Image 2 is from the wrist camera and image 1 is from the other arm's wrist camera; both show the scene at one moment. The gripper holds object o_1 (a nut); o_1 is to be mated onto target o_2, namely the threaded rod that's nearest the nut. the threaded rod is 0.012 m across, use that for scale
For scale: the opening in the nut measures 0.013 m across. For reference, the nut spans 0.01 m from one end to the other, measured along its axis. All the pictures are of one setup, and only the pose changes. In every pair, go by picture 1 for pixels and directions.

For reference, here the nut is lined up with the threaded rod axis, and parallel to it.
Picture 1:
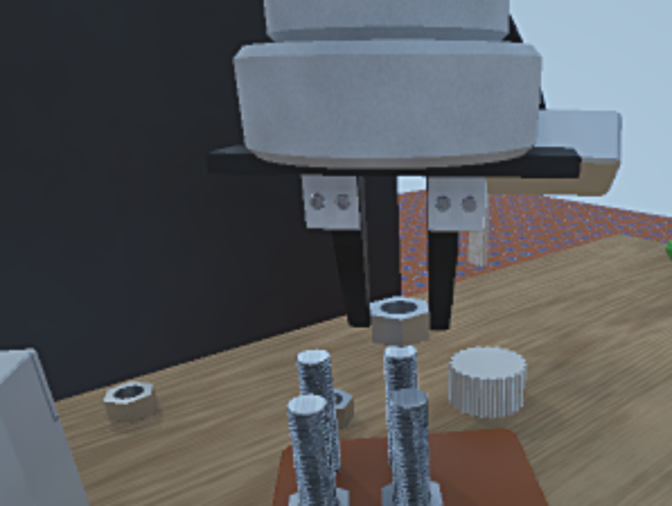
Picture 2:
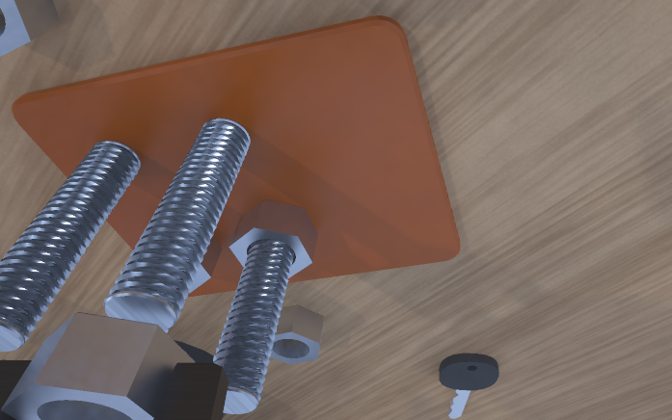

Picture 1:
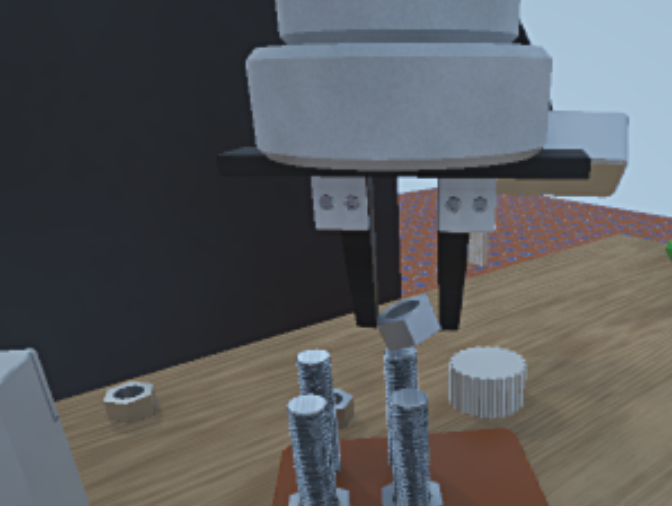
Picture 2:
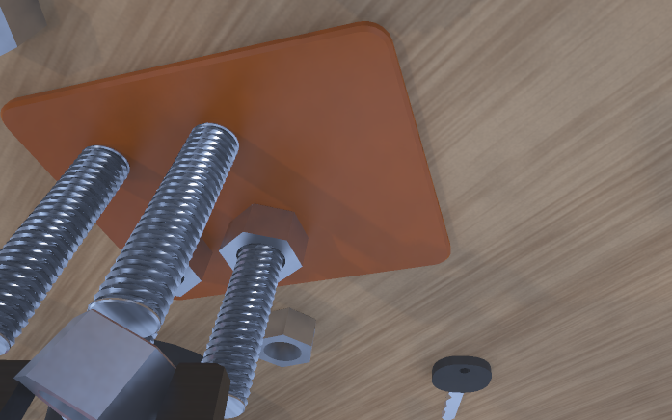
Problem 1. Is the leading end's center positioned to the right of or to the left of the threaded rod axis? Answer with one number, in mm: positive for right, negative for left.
4.8
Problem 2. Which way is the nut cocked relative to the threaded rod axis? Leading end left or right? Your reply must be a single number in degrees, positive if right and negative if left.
21.6
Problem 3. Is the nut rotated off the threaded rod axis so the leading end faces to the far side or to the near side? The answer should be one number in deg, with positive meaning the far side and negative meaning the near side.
-1.9
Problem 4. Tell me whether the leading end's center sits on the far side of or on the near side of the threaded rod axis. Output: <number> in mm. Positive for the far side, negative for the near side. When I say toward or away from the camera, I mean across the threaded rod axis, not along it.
0.4
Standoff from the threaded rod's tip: 5.7 mm

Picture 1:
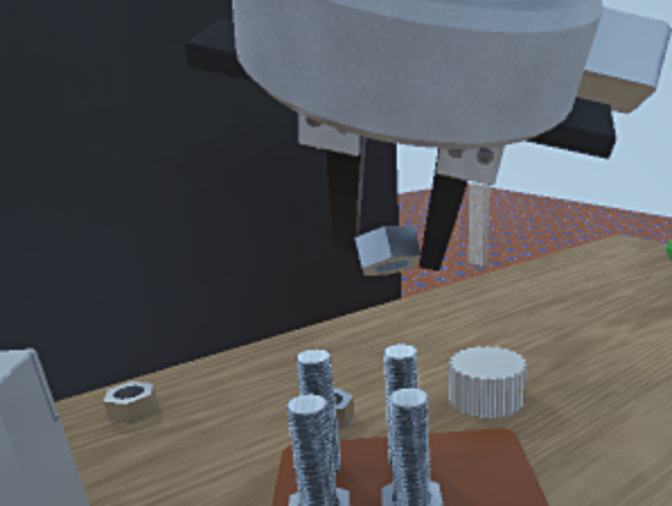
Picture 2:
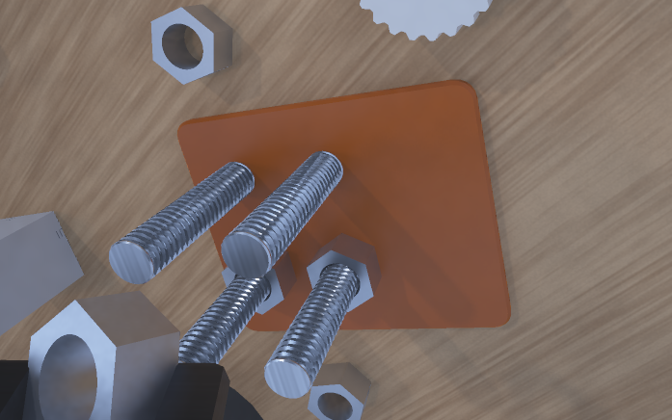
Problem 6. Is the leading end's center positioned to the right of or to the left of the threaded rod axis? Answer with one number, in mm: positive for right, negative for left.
-1.7
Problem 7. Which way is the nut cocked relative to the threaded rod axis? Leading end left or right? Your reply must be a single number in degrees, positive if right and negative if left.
11.1
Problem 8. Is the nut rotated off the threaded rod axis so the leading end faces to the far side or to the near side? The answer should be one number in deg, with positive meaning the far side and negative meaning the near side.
-29.1
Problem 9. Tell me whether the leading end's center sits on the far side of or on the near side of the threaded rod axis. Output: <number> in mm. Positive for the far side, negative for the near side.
0.2
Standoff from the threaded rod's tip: 30.2 mm

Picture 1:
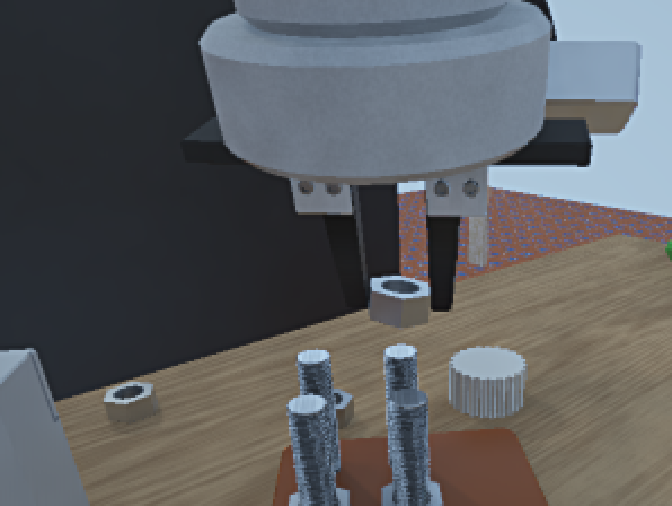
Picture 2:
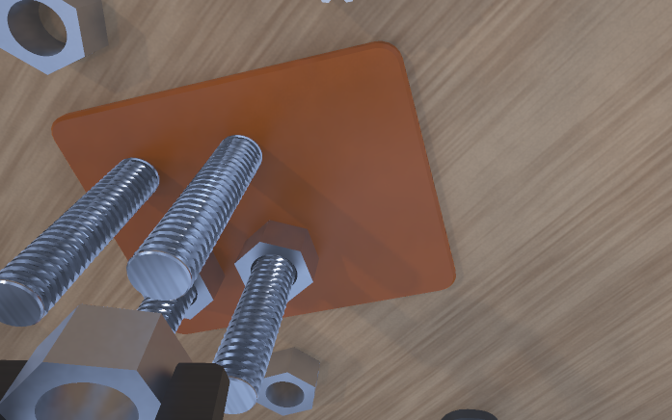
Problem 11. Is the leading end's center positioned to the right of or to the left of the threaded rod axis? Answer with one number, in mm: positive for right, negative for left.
-0.5
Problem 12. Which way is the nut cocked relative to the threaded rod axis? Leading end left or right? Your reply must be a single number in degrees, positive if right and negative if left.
-7.4
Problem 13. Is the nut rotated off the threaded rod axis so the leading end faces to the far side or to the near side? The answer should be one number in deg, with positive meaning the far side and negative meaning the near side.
1.3
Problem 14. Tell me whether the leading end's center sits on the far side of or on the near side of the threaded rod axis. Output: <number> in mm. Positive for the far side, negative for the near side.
-2.3
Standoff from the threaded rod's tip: 14.1 mm

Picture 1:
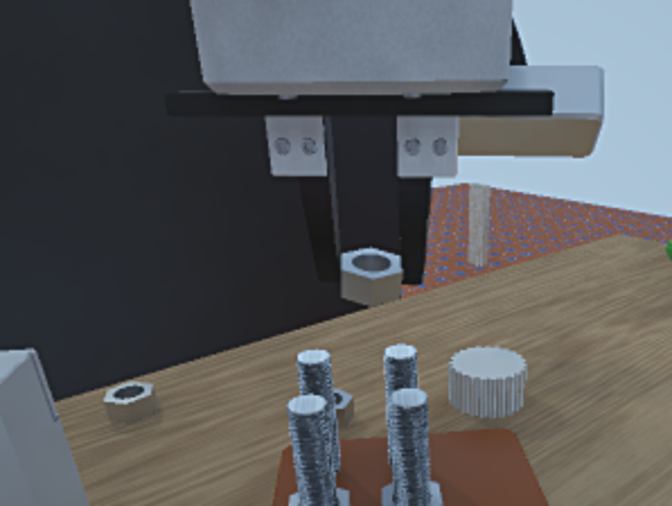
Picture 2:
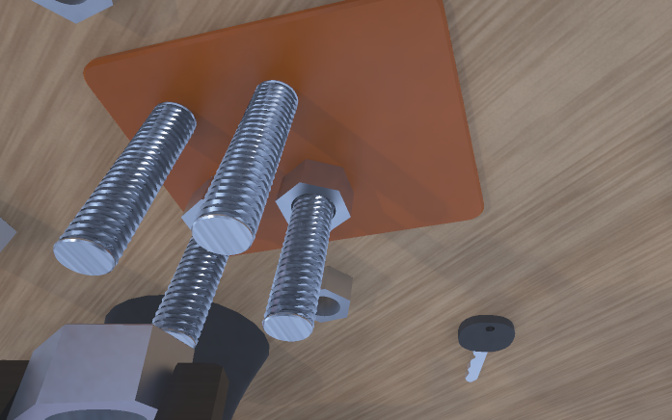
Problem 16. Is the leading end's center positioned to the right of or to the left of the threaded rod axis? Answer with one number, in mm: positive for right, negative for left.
-9.2
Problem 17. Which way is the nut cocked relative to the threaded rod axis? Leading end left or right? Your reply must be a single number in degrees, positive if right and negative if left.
-5.3
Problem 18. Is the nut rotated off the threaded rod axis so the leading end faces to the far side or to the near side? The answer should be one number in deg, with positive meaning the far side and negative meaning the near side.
10.2
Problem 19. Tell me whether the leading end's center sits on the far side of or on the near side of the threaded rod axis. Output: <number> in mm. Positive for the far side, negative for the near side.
1.6
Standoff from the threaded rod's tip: 21.9 mm

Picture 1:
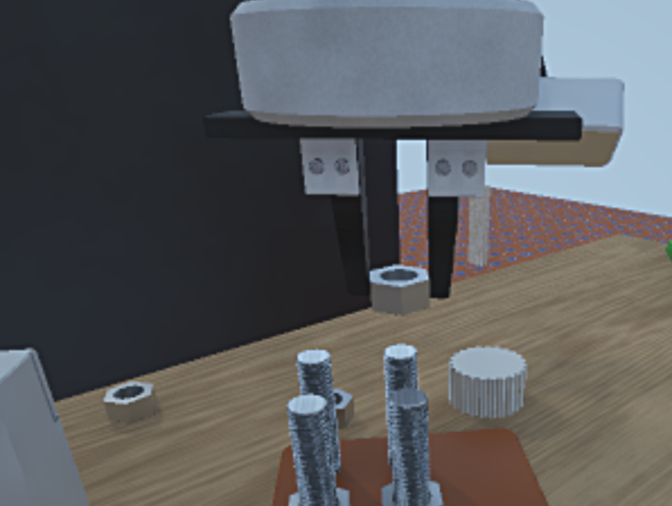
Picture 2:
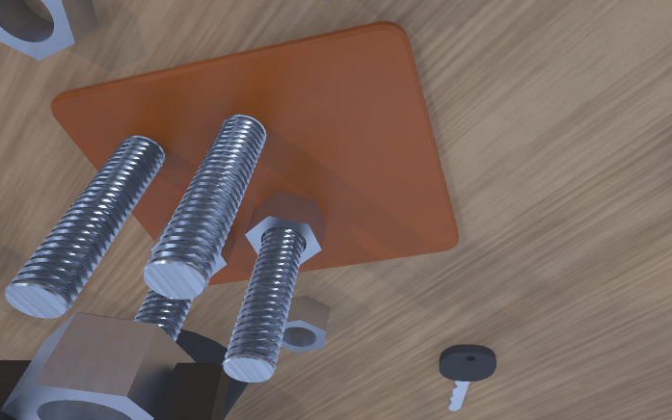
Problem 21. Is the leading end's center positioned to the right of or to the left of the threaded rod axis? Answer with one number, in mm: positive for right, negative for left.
0.3
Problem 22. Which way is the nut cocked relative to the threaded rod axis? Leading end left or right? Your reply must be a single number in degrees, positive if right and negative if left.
0.1
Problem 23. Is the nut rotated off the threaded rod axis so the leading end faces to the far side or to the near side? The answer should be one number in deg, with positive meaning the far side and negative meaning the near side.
1.4
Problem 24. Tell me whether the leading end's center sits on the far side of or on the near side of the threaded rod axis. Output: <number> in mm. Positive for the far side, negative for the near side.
4.4
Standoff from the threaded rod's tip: 15.8 mm
